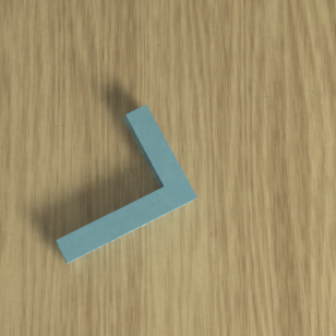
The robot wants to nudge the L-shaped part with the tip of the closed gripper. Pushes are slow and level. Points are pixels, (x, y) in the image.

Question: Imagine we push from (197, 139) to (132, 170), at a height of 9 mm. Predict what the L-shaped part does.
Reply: It slides, and turns counterclockwise by about 10° (seen from above).
